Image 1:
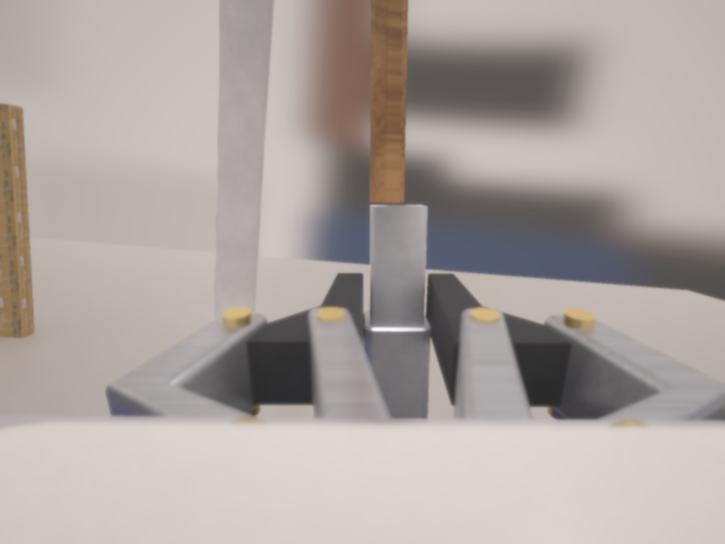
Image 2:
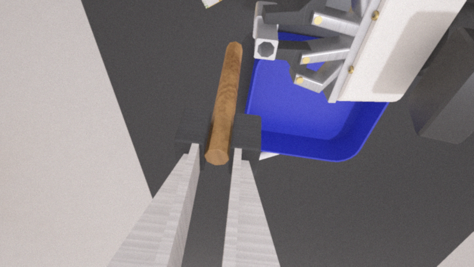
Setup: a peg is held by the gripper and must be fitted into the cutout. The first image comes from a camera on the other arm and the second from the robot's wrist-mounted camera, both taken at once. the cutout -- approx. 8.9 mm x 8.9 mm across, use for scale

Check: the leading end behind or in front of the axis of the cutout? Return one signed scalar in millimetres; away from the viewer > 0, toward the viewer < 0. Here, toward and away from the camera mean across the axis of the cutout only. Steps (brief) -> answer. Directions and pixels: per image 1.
Image 1: leading end at (386, 202), cutout at (397, 205)
Image 2: leading end at (234, 48), cutout at (265, 49)
Let g be the gap along the axis, d the offset away from image 1's camera, and s the offset to the right in image 1
s ≈ -2.4 mm
In image 1 it looks 0.7 mm out along the axis: 1.0 g + 0.04 d = 0.7
In image 2 it looks -16.8 mm across the axis (right is positive): -0.98 d + 0.22 s = -16.8
Solving: g = 0.0 mm, d = 16.6 mm
Answer: 16.6
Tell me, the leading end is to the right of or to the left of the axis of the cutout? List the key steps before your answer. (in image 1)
Leading end at (386, 202), cutout at (397, 205)
Gap along the axis ≈ 0.2 mm
Pushed straight in, it lands at (386, 203)
Its miss has a component of 10.5 px to the left
Scale that way ≈ 4.28 px/mm
Offset = 10.5 / 4.28 = 2.5 mm
Answer: Left
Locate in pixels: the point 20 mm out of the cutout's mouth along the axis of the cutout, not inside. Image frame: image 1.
(399, 107)
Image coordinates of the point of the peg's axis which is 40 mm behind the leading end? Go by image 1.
(389, 30)
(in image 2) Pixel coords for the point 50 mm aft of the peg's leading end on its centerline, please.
(224, 108)
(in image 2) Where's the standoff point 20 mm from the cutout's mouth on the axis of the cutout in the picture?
(265, 69)
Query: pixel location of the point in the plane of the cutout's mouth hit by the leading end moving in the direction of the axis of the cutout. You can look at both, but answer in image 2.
(234, 48)
